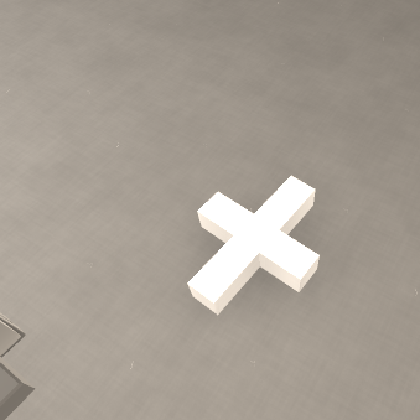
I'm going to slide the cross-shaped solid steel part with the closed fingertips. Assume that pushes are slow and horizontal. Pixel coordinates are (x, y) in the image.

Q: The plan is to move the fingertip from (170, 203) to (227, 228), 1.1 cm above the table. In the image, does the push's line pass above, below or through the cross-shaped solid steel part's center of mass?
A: Through it

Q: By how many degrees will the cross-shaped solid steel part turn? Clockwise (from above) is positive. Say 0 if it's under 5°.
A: 0
